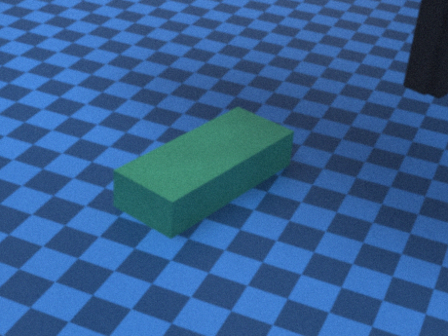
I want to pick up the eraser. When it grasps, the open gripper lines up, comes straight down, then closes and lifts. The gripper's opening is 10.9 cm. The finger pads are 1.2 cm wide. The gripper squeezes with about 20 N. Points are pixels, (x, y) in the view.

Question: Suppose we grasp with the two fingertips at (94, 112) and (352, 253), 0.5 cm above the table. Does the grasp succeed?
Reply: Yes
